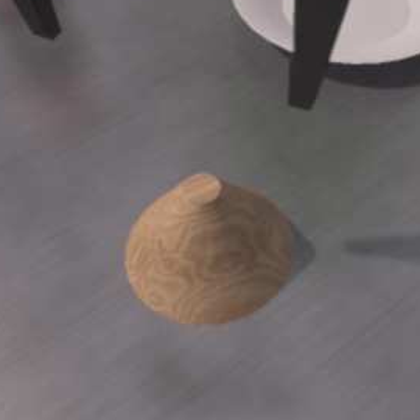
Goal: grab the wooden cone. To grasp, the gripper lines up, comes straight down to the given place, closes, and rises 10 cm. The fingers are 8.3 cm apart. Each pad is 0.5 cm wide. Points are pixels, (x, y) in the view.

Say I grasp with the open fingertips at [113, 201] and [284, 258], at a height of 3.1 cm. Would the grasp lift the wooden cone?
No.
